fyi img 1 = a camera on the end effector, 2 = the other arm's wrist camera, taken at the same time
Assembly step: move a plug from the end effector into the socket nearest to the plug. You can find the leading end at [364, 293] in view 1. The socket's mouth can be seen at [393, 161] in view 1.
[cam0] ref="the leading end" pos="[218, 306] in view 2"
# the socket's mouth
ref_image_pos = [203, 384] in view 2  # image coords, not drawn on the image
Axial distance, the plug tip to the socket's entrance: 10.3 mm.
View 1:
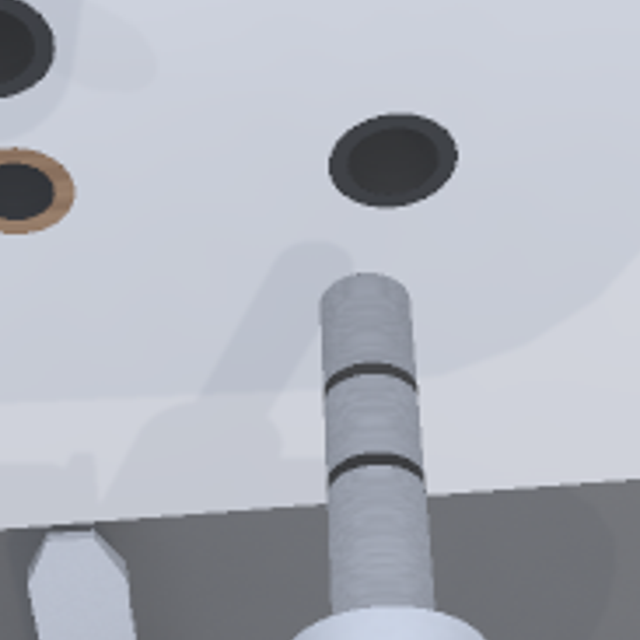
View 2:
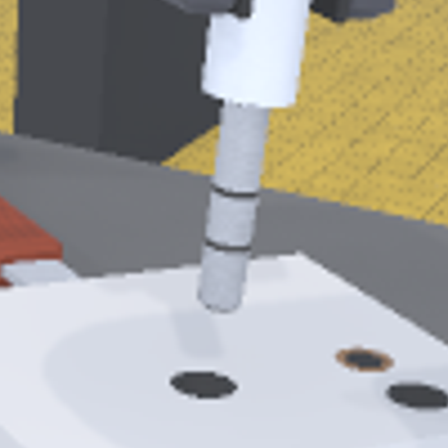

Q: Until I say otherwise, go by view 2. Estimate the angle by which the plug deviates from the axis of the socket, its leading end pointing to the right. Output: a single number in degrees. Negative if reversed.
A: -3
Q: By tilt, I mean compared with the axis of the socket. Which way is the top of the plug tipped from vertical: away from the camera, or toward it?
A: away
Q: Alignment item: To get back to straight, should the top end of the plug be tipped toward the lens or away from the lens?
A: The top end should be tipped 2° toward the lens.
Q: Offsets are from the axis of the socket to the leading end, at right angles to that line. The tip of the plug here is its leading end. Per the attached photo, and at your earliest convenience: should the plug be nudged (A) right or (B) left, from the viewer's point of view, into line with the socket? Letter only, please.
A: B
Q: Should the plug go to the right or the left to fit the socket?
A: It should go to the left.
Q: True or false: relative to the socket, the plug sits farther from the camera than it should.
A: True
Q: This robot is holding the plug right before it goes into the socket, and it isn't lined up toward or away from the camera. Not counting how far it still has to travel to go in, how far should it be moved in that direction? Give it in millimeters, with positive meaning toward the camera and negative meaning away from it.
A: +4.1 mm
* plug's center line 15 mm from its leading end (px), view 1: [374, 463]
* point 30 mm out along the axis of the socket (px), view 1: [445, 492]
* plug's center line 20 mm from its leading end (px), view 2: [238, 167]
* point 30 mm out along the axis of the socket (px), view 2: [222, 177]
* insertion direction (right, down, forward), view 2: [-0.11, 0.85, 0.51]
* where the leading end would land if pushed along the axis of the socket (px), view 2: [212, 374]
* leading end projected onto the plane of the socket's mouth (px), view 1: [350, 192]
